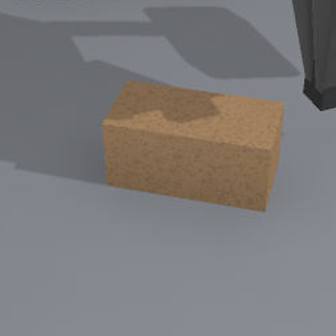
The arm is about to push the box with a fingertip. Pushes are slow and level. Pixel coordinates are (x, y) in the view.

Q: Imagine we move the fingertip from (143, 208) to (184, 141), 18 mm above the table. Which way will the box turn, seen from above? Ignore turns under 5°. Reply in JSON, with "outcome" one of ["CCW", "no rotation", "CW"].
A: {"outcome": "CW"}

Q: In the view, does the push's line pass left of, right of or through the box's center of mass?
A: Left of it

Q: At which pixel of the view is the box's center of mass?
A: (194, 144)

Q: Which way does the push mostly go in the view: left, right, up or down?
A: up
